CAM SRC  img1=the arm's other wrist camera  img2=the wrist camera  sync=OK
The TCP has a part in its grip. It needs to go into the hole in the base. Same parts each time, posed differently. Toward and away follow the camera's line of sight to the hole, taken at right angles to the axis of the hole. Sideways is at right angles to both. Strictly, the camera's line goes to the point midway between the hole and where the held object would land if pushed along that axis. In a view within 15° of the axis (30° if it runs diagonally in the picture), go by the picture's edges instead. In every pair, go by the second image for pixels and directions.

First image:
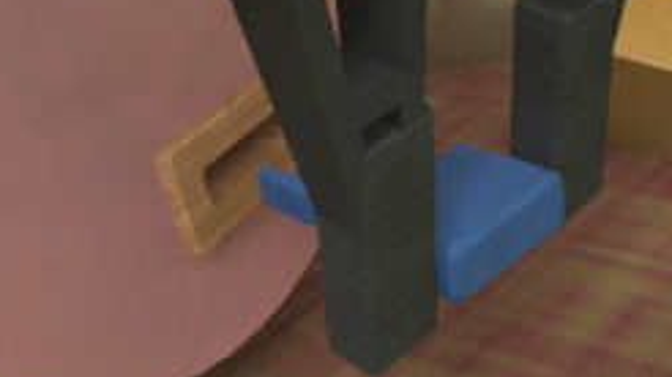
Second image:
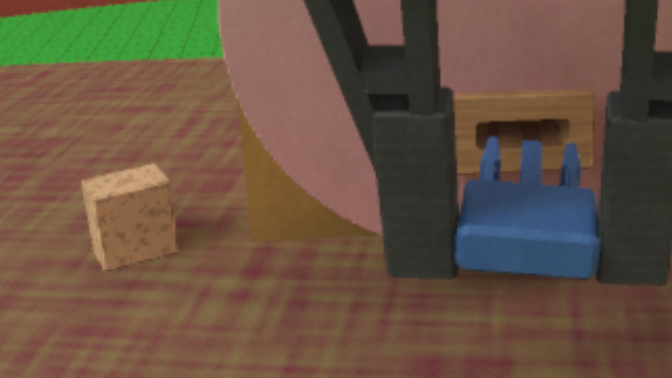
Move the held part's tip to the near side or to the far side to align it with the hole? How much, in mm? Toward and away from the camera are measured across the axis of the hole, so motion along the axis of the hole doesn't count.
0.1 mm to the far side
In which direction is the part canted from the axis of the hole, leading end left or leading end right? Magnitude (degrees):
12.2° right
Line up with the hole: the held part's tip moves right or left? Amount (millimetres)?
0.1 mm right
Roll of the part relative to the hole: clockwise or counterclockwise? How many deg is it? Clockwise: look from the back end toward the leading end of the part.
3.0° clockwise
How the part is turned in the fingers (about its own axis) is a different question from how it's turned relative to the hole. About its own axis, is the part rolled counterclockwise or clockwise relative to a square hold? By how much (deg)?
3.6° clockwise
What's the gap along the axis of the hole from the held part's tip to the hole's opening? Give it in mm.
9.5 mm

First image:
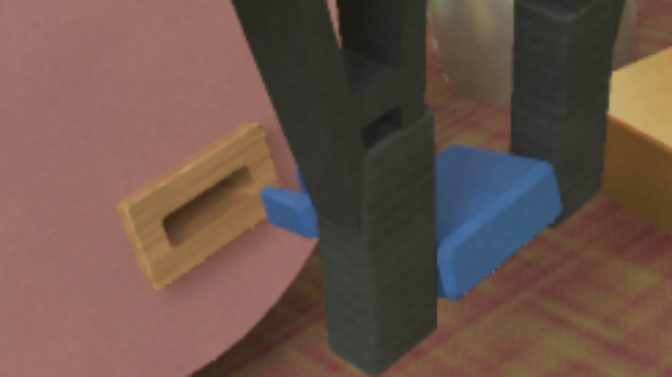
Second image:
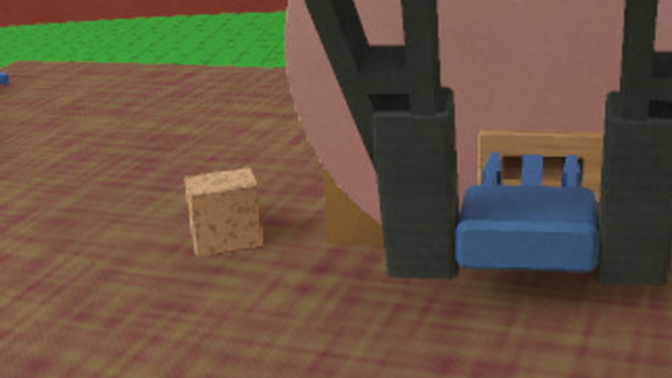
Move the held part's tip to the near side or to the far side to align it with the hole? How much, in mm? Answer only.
10.9 mm to the far side
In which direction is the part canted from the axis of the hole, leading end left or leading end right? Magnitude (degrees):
0.0°
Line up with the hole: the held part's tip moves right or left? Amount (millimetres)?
1.9 mm right
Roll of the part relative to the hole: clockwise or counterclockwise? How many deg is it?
0.0°
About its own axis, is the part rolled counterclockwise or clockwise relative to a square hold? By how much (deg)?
0.0°
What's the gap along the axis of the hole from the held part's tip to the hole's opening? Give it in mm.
28.0 mm

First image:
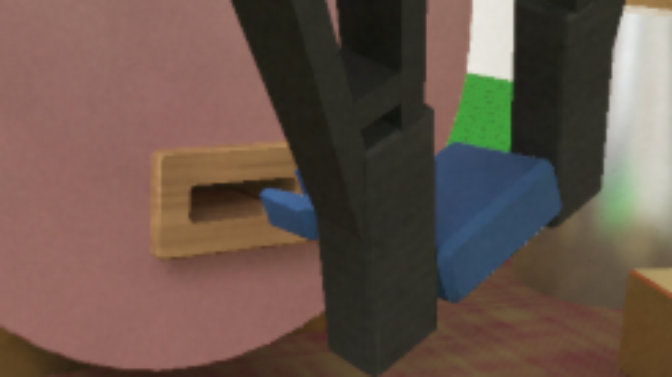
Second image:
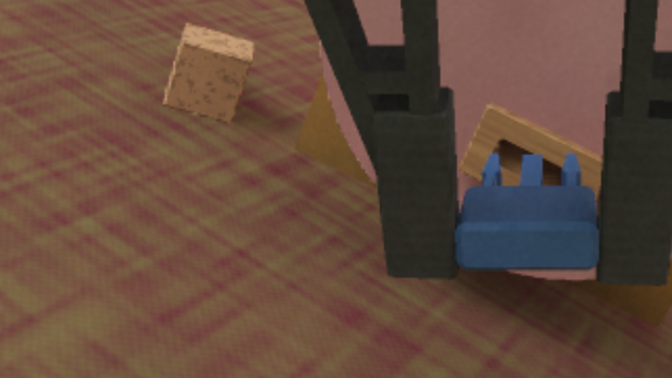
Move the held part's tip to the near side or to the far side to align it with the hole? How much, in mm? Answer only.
6.1 mm to the far side
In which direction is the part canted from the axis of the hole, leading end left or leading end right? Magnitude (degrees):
7.9° left
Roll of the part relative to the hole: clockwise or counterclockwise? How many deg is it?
25.2° counterclockwise
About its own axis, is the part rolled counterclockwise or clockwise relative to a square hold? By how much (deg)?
2.0° counterclockwise
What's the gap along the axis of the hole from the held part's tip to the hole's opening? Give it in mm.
16.1 mm
